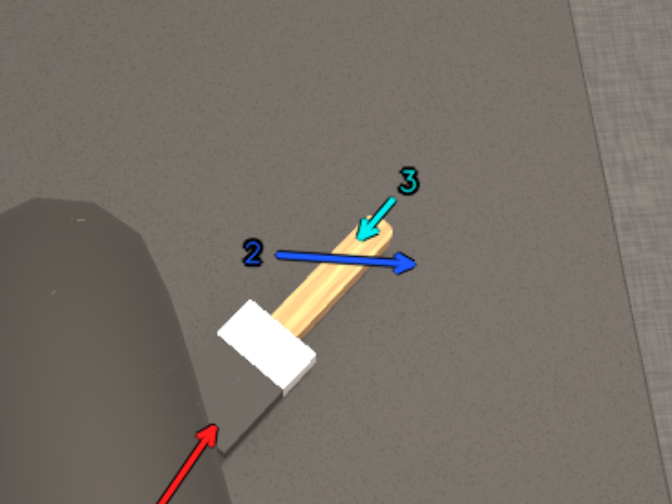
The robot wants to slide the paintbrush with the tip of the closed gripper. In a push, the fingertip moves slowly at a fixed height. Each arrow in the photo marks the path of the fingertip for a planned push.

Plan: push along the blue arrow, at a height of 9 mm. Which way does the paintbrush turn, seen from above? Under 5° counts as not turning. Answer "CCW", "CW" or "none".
CW

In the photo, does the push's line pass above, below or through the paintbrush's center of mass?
Above it

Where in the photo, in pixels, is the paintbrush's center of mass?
(273, 340)

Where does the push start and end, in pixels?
From (278, 254) to (411, 264)
